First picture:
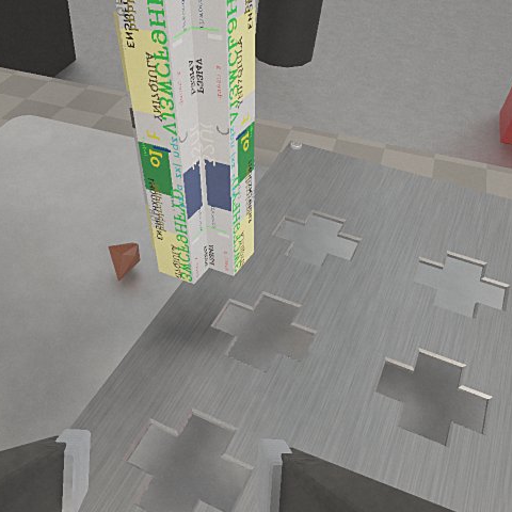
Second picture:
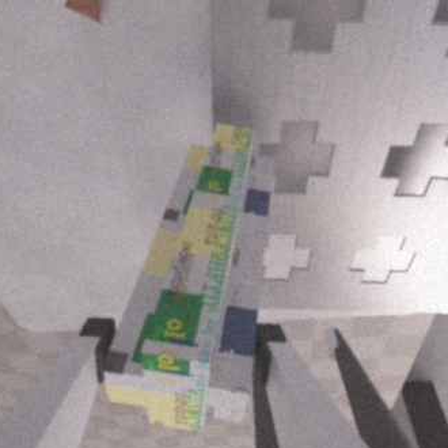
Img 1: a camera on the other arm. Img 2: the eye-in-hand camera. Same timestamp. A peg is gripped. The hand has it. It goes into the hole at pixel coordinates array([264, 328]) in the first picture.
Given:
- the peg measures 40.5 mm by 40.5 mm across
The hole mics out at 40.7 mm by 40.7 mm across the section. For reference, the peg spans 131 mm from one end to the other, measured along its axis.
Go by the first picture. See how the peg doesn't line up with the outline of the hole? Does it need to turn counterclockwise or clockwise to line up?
counterclockwise

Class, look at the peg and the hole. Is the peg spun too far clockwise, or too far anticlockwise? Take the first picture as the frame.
clockwise

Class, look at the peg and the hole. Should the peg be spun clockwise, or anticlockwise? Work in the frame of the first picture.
anticlockwise

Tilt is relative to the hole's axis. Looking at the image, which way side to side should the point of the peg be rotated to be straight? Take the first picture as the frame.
Left

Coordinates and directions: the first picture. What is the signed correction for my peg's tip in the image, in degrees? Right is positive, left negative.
-5.9°

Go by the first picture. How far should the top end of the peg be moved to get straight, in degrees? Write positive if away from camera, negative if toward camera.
-2.0°

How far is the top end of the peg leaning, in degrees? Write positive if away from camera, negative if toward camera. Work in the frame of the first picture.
+2.0°

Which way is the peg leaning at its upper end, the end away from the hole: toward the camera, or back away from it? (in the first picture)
Back away from it

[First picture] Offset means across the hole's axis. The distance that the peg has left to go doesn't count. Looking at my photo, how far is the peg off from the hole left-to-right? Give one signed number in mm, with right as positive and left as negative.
-30.4 mm

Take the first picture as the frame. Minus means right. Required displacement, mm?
-30.4 mm

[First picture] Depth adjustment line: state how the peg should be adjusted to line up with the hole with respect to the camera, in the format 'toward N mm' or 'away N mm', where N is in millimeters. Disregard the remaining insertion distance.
toward 19.4 mm

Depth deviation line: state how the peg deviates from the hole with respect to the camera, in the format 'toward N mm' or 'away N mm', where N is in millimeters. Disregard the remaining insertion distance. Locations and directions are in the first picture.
away 19.4 mm
